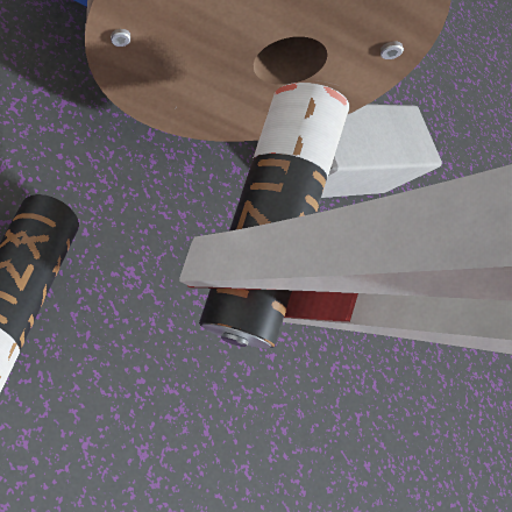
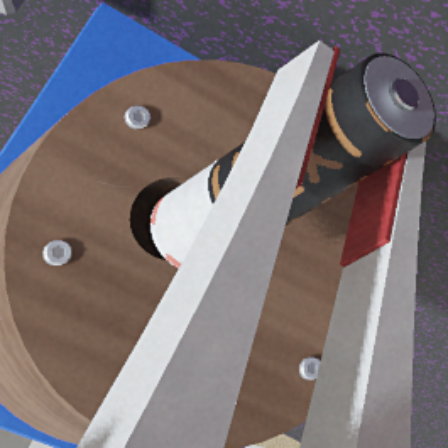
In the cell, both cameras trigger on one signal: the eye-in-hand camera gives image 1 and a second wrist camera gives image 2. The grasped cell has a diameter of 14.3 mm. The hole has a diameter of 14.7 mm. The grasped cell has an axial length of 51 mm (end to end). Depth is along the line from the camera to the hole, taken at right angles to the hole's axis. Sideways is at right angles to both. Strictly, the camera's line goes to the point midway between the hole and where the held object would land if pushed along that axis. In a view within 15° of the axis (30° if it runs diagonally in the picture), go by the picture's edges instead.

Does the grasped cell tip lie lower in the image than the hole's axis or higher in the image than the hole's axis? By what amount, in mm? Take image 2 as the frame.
3 mm lower
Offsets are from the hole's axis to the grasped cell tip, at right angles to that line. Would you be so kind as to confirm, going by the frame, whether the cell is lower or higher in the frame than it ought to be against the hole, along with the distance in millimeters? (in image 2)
Lower, 3 mm
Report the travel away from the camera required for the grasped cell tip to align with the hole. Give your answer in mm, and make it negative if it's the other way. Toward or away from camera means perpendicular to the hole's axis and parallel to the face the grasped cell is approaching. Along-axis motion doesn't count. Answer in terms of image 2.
4
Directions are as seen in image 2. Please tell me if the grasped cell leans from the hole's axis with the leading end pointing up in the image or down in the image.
down
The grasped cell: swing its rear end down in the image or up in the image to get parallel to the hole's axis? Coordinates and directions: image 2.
down
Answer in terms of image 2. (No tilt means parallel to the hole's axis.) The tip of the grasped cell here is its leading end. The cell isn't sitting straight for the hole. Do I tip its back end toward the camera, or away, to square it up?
Toward
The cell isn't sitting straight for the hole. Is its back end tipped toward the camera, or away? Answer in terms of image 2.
Away
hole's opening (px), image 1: (289, 61)
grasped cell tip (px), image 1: (311, 100)
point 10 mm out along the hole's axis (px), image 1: (292, 99)
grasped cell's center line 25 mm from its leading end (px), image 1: (274, 215)
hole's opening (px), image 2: (173, 218)
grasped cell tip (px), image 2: (190, 232)
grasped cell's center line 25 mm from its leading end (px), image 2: (287, 169)
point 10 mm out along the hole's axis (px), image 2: (194, 209)
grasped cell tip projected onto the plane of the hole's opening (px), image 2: (162, 244)
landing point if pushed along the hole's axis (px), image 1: (306, 47)
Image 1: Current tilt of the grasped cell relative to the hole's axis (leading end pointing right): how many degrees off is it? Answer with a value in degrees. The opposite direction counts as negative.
19
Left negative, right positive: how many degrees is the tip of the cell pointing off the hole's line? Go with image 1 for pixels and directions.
19°
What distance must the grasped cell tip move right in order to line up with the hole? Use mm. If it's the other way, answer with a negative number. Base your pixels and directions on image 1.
-3
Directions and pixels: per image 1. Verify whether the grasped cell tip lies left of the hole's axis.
no
